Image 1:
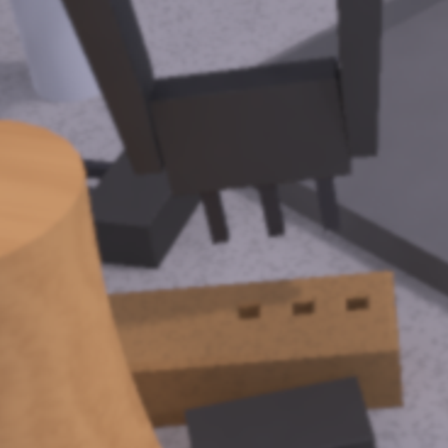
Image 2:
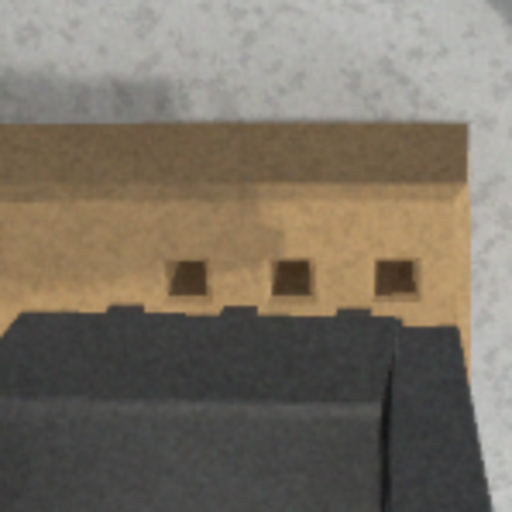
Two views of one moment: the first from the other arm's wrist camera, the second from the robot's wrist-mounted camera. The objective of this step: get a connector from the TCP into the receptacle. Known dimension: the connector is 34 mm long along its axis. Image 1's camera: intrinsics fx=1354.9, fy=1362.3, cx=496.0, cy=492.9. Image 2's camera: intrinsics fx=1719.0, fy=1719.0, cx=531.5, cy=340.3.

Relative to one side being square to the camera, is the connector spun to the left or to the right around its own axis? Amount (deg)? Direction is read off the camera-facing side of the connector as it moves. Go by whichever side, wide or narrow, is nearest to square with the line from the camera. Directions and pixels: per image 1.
7.8 deg left

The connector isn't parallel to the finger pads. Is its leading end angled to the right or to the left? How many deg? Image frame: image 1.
2.8 deg right

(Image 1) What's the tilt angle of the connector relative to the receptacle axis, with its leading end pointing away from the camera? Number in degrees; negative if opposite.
-9.1

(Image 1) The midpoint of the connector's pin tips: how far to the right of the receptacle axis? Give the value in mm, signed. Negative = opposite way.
-2.6

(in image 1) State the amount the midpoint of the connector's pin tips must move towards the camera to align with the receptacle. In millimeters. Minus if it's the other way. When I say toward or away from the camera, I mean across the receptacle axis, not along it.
4.8

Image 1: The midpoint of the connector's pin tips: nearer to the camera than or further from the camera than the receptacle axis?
further

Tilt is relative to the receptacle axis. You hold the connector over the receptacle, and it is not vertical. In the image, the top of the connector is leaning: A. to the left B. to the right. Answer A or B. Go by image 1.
A

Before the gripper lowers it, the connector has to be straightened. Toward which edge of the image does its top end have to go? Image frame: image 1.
Right
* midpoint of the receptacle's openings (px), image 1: (301, 306)
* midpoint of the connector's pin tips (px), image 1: (276, 233)
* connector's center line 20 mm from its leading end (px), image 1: (258, 144)
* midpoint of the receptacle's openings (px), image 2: (289, 280)
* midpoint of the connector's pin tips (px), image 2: (242, 321)
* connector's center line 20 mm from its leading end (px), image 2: (203, 401)
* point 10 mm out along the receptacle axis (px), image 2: (281, 325)
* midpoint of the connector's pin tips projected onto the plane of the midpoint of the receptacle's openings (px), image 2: (259, 246)
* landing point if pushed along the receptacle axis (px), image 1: (287, 294)
